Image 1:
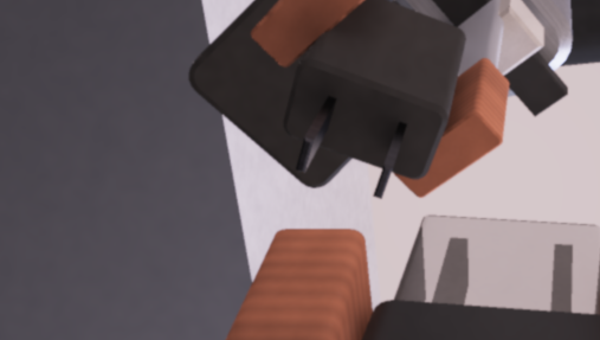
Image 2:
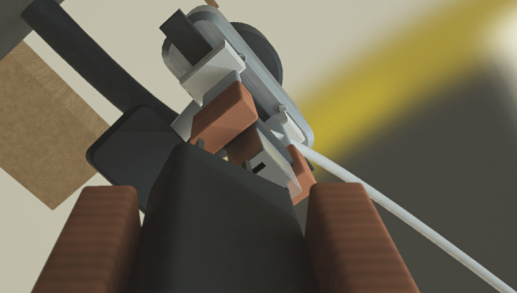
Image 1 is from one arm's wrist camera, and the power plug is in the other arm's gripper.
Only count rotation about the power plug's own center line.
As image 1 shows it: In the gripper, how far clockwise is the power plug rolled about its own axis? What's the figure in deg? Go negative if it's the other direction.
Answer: -29
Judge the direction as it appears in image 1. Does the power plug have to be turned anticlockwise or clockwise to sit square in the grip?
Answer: Clockwise
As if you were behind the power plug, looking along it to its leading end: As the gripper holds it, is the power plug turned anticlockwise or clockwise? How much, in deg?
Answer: Clockwise, 29 degrees
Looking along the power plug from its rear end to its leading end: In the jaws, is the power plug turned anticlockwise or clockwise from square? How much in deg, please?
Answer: Clockwise, 29 degrees
